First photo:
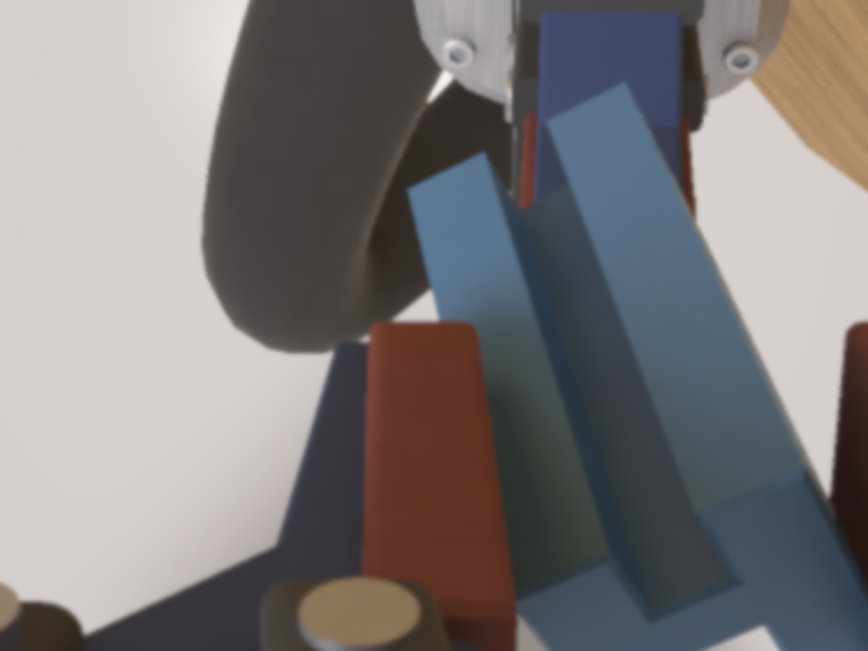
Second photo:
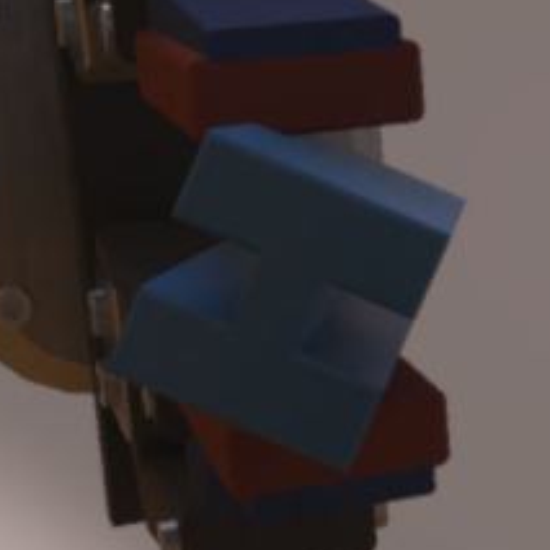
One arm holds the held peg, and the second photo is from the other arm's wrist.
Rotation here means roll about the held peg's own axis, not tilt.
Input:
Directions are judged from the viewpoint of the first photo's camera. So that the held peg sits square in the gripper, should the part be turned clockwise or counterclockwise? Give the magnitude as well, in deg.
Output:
27° clockwise
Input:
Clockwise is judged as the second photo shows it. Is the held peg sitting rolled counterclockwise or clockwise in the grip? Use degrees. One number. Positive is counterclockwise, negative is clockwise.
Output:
-27
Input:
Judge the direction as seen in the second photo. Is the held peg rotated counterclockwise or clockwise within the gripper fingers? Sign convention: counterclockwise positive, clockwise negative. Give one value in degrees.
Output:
-27
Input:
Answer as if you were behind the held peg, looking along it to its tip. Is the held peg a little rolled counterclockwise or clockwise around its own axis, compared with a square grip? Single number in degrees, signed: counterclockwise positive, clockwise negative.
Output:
27
